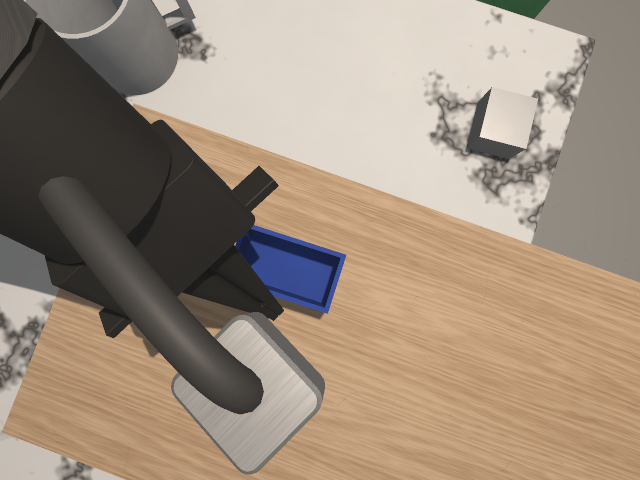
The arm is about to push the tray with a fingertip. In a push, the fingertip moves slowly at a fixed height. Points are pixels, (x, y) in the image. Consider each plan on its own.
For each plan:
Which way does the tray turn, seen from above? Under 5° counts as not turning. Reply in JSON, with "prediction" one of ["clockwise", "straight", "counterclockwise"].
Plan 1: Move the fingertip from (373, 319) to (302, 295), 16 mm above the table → {"prediction": "clockwise"}
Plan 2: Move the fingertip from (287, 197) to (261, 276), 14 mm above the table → {"prediction": "counterclockwise"}
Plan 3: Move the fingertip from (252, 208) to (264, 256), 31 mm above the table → {"prediction": "counterclockwise"}
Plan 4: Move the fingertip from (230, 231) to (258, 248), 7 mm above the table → {"prediction": "straight"}
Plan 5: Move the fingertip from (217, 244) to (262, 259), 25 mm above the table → {"prediction": "straight"}
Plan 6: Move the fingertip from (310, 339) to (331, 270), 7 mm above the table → {"prediction": "counterclockwise"}
